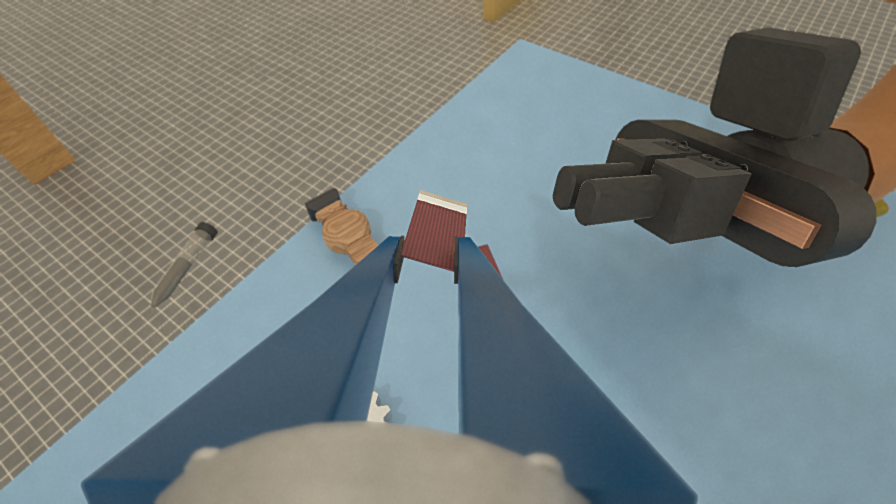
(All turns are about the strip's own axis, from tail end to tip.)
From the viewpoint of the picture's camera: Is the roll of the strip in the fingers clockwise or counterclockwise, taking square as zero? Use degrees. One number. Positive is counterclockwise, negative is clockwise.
-17

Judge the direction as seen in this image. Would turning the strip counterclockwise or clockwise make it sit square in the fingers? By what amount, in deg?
Counterclockwise, 17°

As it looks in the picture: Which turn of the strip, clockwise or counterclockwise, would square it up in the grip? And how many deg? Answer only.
Counterclockwise, 17°

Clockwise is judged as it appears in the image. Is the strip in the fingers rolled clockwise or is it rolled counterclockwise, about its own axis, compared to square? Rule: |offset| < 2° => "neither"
Clockwise
